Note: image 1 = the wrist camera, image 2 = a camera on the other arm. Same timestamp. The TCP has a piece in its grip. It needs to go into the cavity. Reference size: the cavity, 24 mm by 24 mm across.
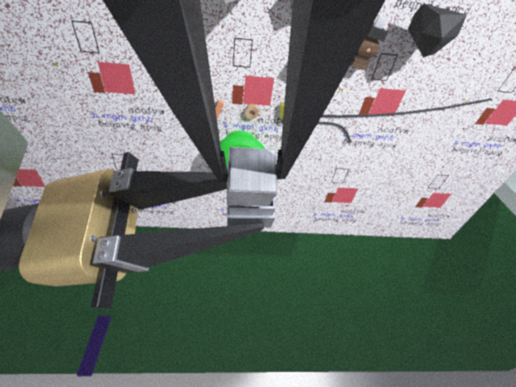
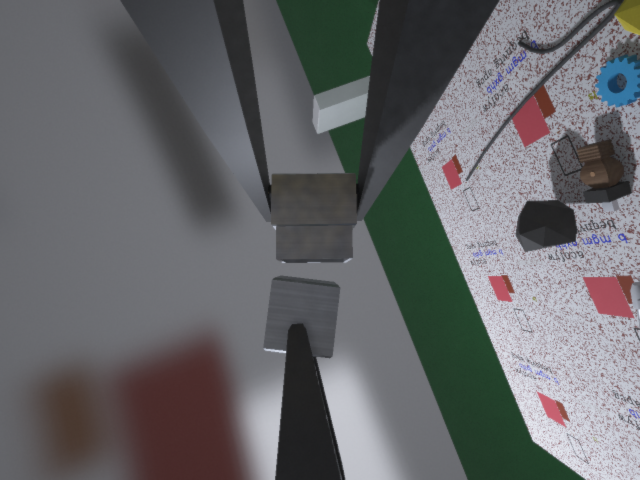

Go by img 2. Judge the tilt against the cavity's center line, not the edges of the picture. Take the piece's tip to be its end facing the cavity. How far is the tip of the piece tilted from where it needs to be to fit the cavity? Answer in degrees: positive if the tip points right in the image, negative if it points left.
+7°
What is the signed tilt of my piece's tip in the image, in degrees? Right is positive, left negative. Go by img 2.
7°
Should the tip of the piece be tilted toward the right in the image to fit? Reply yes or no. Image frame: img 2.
no
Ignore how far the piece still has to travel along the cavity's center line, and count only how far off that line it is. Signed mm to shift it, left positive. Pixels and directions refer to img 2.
-3 mm
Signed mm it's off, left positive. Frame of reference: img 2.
3 mm
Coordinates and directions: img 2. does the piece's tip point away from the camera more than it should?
no
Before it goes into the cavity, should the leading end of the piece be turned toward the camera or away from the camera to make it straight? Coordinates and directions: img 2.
away
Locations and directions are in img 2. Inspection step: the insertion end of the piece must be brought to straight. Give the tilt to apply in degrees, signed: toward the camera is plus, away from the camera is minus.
-3°
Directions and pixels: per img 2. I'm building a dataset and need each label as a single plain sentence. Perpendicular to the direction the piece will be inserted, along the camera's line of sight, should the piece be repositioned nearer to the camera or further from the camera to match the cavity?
It should be repositioned further from the camera.
